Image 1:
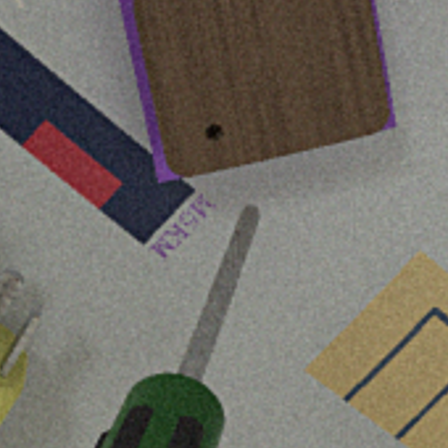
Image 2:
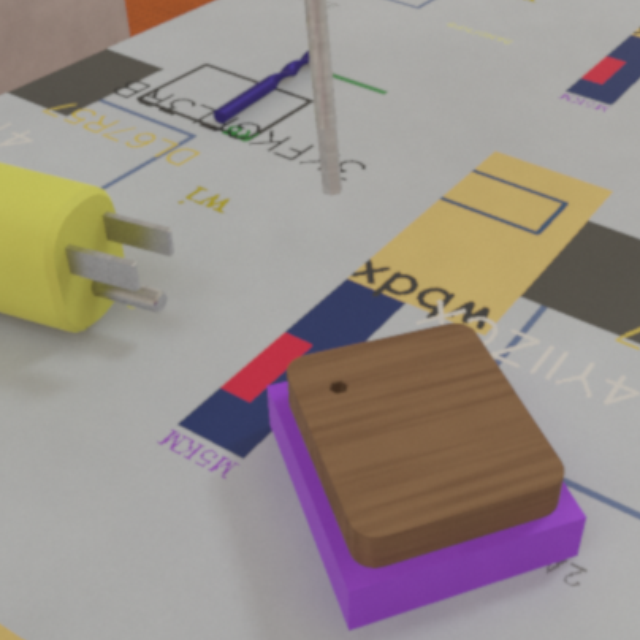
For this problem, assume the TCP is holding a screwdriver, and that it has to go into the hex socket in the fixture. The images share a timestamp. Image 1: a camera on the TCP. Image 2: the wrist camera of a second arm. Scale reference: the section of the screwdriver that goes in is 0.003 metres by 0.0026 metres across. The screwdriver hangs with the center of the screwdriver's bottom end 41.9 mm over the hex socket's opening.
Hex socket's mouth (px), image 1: [214, 132]
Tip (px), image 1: [251, 213]
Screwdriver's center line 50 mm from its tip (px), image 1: [186, 383]
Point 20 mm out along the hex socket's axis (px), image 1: [224, 165]
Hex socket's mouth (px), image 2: [338, 386]
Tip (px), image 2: [332, 192]
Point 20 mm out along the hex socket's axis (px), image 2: [337, 298]
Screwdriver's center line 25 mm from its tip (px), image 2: [316, 19]
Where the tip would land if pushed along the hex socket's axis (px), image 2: [336, 394]
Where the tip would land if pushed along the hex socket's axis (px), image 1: [224, 135]
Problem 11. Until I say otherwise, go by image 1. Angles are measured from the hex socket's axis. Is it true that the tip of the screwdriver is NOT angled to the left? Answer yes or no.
yes
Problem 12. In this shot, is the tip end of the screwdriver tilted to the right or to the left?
It's tilted to the right.
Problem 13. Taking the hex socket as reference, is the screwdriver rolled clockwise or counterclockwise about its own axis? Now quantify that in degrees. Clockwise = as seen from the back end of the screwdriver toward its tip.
Can't tell exactly from this view: somewhere between 2° clockwise and 27° counterclockwise. A closer look or another angle would help.
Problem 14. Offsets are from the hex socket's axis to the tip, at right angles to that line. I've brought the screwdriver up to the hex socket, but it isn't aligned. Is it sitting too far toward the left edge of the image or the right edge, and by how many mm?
The right edge, 1.8 mm
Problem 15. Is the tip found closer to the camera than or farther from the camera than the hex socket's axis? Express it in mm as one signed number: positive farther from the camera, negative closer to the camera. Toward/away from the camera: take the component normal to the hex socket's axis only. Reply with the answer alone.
1.2
